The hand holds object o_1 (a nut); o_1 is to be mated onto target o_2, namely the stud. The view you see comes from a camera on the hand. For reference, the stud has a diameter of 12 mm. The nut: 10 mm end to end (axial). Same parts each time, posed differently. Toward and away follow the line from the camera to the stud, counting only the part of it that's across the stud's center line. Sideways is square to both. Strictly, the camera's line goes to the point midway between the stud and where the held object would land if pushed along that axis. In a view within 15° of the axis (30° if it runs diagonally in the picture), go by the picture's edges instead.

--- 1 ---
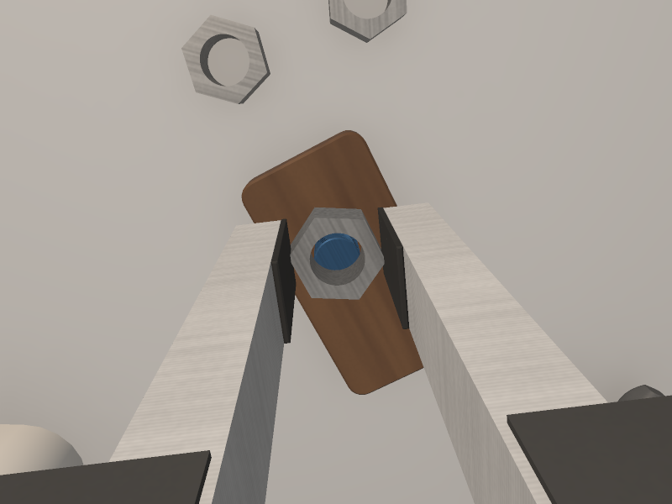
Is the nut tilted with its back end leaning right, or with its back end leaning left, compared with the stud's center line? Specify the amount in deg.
0.2 degrees right
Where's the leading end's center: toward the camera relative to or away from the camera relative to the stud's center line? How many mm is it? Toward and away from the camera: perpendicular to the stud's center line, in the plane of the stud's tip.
4.1 mm toward
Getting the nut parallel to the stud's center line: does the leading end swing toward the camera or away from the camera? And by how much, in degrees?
2.0 degrees away
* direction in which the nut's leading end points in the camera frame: [-0.04, -0.31, 0.95]
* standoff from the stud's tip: 1.5 mm

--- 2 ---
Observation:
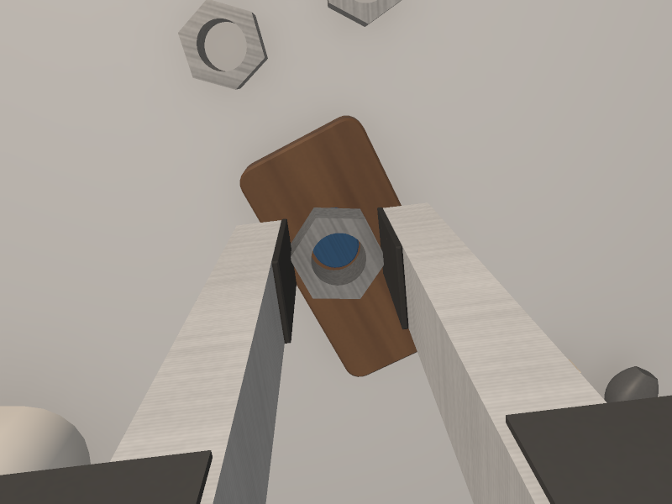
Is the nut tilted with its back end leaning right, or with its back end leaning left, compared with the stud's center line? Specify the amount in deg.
2.8 degrees right
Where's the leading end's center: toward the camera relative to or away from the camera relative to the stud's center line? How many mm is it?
1.4 mm toward
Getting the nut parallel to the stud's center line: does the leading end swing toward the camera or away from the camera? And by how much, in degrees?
0.3 degrees toward
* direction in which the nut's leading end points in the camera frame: [-0.09, -0.31, 0.95]
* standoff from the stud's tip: 3.7 mm

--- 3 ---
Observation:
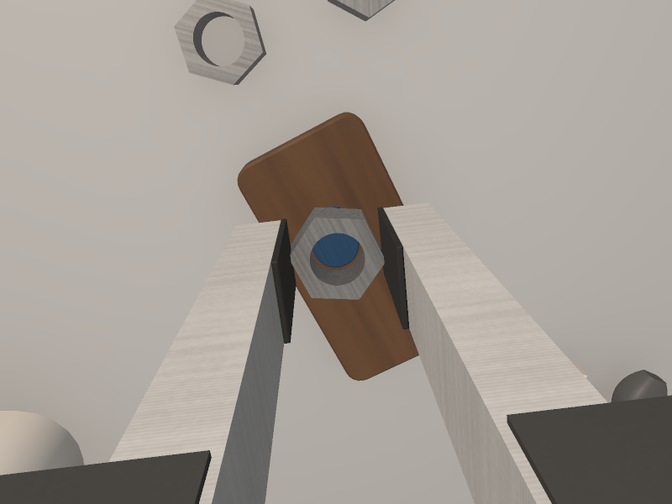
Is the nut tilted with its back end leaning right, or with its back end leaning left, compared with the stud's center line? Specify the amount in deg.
0.0 degrees
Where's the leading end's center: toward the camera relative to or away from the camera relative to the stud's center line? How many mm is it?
0.0 mm
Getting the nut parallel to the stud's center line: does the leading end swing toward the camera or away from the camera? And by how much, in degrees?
0.0 degrees
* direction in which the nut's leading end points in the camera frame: [-0.04, -0.31, 0.95]
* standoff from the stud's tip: 0.2 mm

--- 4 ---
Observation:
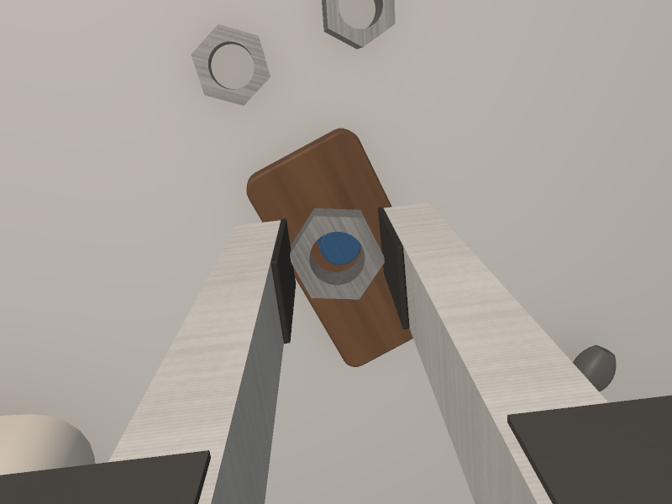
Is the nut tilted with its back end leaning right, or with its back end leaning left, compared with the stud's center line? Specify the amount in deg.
4.2 degrees left
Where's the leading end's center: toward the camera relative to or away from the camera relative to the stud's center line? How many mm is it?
6.4 mm toward
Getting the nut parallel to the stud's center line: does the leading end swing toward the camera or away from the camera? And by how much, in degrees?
5.0 degrees toward
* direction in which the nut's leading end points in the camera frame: [-0.04, -0.26, 0.97]
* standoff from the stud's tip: 17.8 mm

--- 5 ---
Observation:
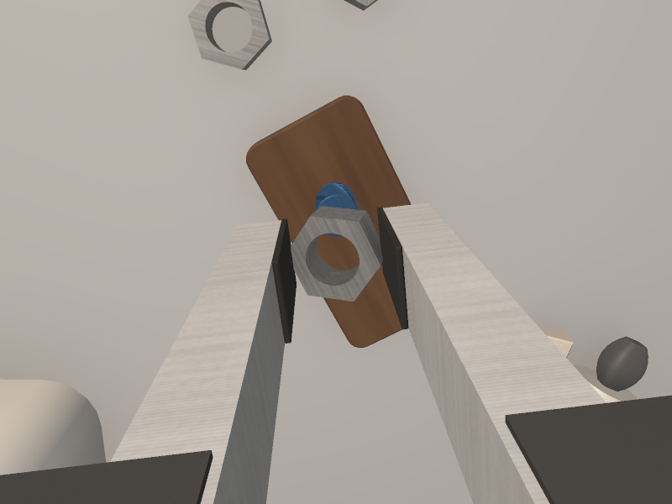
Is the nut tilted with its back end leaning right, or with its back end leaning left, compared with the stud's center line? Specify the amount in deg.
14.9 degrees left
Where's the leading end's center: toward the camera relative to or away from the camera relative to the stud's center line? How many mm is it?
4.1 mm away
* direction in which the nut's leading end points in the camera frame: [0.22, -0.31, 0.92]
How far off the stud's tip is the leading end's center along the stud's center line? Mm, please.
Unclear when looking along the axis: roughly 8 to 24 mm. A side view would settle it.

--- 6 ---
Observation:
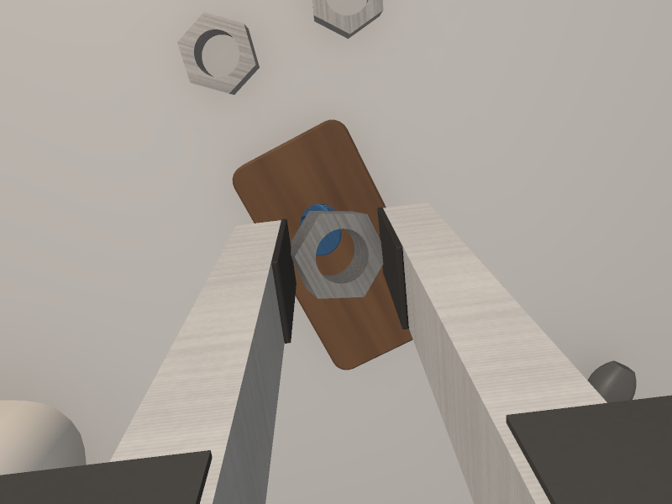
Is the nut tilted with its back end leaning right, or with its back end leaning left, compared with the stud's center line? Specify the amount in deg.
15.2 degrees right
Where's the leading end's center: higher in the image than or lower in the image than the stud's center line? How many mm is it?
0.5 mm lower
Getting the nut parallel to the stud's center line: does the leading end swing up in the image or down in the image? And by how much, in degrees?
6.2 degrees up
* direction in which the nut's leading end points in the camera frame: [-0.29, -0.13, 0.95]
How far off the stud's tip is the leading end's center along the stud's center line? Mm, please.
Unclear when looking along the axis: roughly 9 to 24 mm. A side view would settle it.

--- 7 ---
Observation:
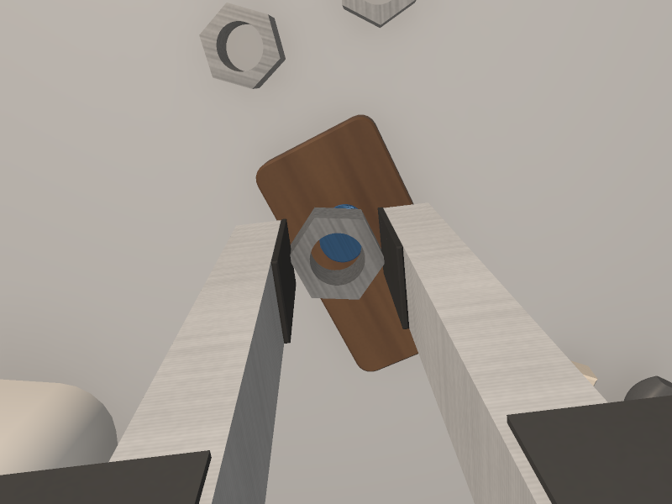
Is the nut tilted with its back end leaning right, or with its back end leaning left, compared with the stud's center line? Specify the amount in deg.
5.5 degrees right
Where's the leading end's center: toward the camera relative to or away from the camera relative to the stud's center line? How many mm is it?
1.1 mm toward
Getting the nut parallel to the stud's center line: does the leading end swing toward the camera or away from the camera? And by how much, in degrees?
1.5 degrees toward
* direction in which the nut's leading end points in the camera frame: [-0.04, -0.31, 0.95]
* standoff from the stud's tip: 7.8 mm

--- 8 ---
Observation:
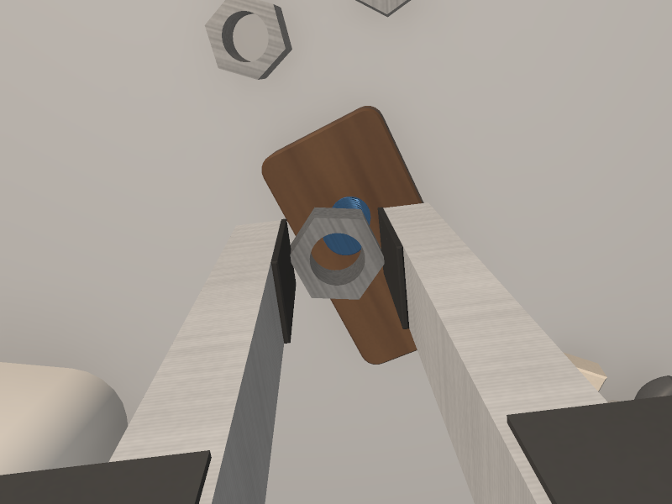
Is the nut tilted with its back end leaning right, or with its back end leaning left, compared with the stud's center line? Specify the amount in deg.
7.3 degrees right
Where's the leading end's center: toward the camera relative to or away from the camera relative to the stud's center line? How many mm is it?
0.8 mm away
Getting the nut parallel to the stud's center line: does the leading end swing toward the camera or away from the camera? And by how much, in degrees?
3.9 degrees toward
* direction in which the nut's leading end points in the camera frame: [-0.04, -0.31, 0.95]
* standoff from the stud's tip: 7.6 mm
